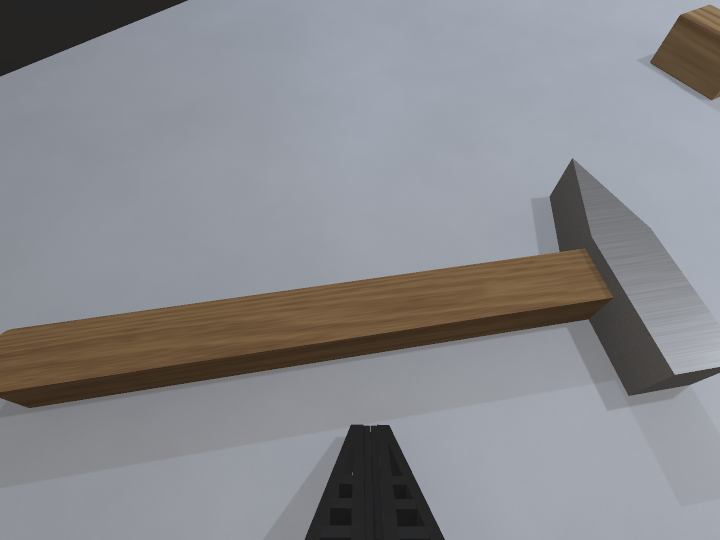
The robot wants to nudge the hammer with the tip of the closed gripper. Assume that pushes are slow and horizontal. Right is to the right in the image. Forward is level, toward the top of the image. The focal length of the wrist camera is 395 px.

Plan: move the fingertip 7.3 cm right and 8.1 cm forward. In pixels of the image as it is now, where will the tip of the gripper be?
(529, 243)

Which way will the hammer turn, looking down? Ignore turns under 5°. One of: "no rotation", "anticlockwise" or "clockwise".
clockwise
